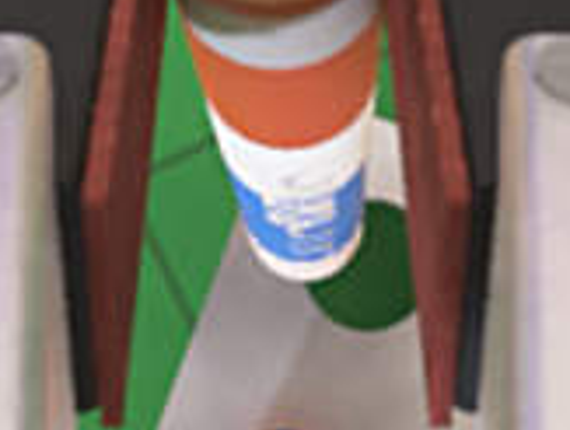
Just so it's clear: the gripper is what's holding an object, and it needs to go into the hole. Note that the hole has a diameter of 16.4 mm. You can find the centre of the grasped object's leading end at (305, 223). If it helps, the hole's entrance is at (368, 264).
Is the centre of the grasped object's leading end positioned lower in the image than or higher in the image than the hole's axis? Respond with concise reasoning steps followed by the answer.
Leading end at (305, 223), hole at (368, 264)
Gap along the axis ≈ 10.8 mm
Pushed straight in, it lands at (303, 227)
Its miss has a component of 36.4 px toward the top of the picture
Scale that way ≈ 8.24 px/mm
Offset = 36.4 / 8.24 = 4.4 mm
Answer: higher
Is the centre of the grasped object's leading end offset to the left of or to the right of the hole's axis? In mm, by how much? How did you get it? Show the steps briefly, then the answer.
Leading end at (305, 223), hole at (368, 264)
Gap along the axis ≈ 10.8 mm
Pushed straight in, it lands at (303, 227)
Its miss has a component of 64.6 px to the left
Scale that way ≈ 8.08 px/mm
Offset = 64.6 / 8.08 = 8.0 mm
Answer: left, 8.0 mm
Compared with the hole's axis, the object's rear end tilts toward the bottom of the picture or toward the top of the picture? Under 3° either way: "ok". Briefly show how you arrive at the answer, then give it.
Leading end at (305, 223)
50 mm back along its center line: (295, 127)
If it were straight, that would be at (315, 193)
The difference has a component of 67.1 px toward the top of the picture
At about 11.61 px/mm, that's 67.1 / 11.61 = 5.8 mm
Its rear end leans asin(5.8 / 50) = 7° that way, so its leading end points toward the bottom of the picture
Answer: up
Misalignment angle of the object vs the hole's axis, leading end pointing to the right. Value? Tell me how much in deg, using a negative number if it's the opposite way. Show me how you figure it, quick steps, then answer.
Leading end at (305, 223)
50 mm back along its center line: (295, 127)
If it were straight, that would be at (315, 193)
The difference has a component of 20.0 px to the left
At about 11.53 px/mm, that's 20.0 / 11.53 = 1.7 mm
Its rear end leans asin(1.7 / 50) = 2° that way, so its leading end points to the right
Answer: 2
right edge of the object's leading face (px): (353, 223)
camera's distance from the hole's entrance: 19.7 cm
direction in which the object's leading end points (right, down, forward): [0.03, 0.34, 0.94]
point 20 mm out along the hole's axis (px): (378, 259)
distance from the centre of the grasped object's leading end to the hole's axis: 9.1 mm
